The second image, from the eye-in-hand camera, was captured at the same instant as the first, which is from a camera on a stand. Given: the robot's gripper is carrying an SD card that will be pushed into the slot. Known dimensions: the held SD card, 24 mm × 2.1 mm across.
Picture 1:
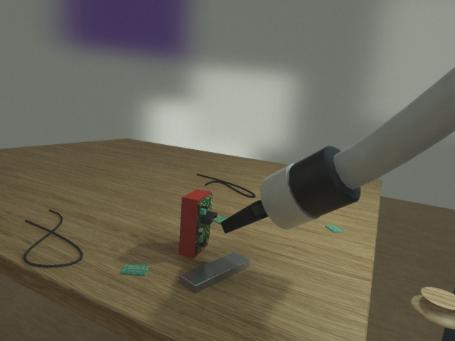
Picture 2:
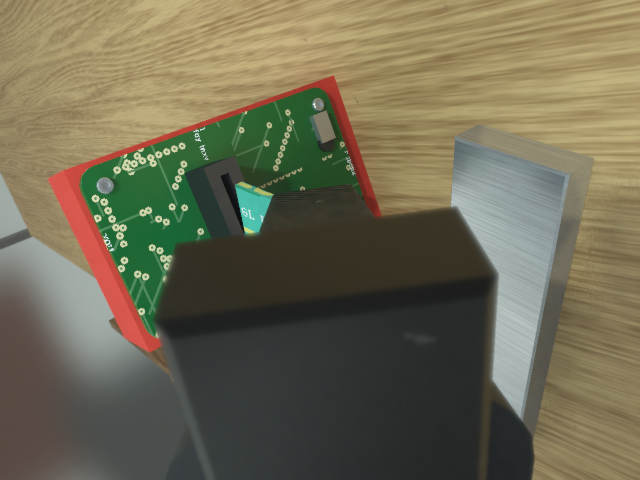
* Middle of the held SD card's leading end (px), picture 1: [217, 218]
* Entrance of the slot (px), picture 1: [213, 218]
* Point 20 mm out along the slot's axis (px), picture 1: [226, 221]
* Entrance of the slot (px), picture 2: [242, 218]
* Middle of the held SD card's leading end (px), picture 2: [246, 226]
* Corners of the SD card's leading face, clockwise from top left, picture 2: [234, 184], [241, 181], [258, 263], [251, 267]
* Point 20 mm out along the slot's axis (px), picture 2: [280, 215]
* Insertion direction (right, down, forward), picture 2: [-0.56, 0.00, 0.83]
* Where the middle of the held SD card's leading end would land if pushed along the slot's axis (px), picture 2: [236, 226]
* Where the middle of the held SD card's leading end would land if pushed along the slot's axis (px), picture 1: [213, 217]

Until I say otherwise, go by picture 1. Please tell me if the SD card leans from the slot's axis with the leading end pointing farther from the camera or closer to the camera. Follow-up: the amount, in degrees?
Farther, 18 deg

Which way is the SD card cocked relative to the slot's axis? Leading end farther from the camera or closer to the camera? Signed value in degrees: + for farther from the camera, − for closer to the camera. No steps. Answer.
18

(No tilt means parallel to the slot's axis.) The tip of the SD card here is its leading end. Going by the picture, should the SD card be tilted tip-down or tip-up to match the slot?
tip-down

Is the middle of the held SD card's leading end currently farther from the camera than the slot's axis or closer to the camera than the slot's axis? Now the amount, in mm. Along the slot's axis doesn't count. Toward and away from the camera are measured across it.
Closer, 2.2 mm

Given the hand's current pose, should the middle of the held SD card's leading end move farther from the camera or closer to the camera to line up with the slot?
Farther

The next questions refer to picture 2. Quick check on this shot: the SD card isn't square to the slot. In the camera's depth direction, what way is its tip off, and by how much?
Toward the camera, 11°
